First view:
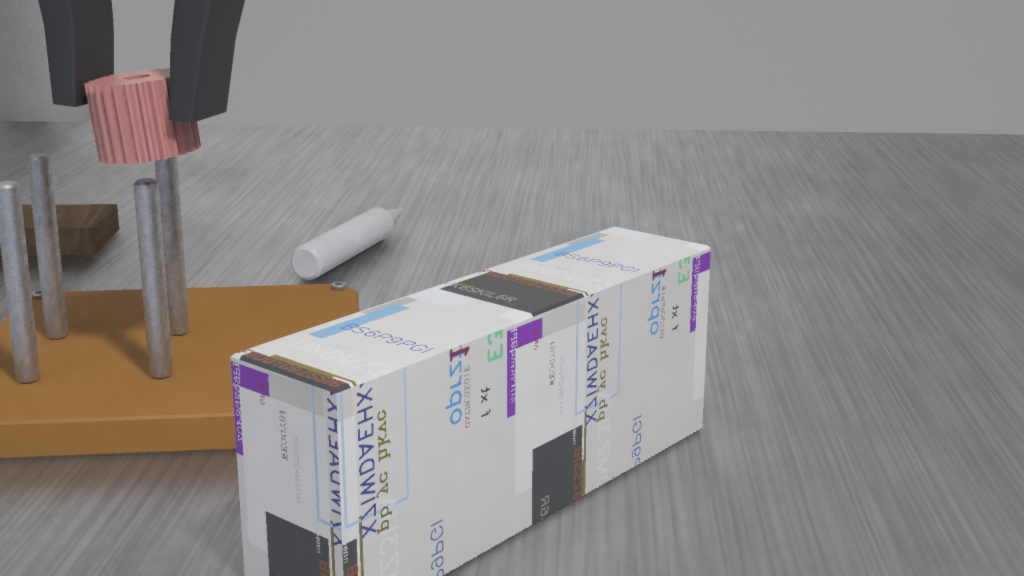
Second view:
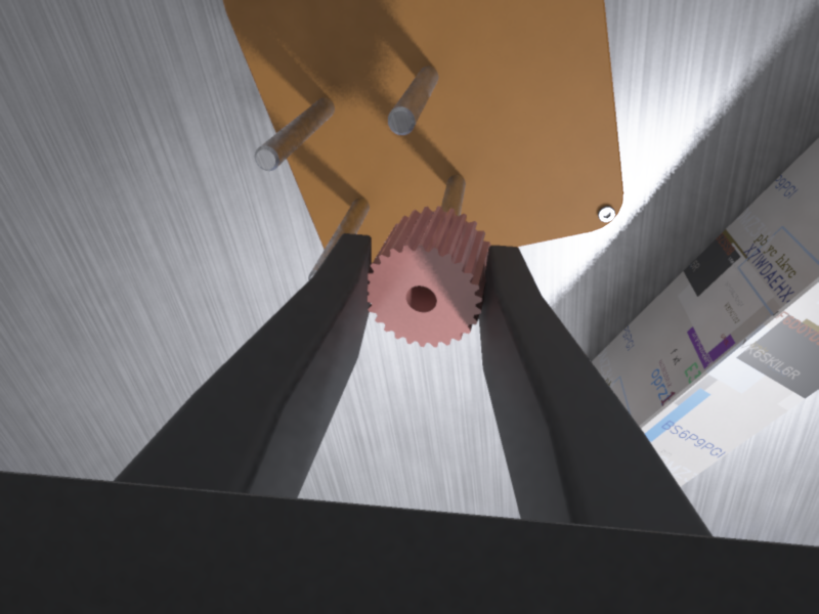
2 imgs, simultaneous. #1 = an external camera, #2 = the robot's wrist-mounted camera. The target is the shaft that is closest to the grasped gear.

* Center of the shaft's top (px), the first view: (145, 180)
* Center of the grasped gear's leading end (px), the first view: (150, 152)
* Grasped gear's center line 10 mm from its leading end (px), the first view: (142, 108)
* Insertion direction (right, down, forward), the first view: [0.00, 0.96, 0.29]
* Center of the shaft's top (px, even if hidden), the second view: (440, 256)
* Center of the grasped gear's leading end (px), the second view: (439, 255)
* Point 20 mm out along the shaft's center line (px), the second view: (430, 304)
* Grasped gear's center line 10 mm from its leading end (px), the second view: (429, 280)
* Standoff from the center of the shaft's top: 5.6 mm
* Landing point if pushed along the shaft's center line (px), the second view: (441, 244)
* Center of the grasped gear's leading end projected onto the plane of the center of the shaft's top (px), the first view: (152, 177)
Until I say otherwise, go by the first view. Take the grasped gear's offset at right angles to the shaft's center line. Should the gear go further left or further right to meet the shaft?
left
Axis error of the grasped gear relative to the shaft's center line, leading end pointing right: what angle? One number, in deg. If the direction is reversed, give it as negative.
5.5
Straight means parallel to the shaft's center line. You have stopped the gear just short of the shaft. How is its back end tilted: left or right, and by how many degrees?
Left, 5.5°
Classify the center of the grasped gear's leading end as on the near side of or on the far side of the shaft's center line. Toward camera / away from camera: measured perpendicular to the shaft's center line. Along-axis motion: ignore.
Far side
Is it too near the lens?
No
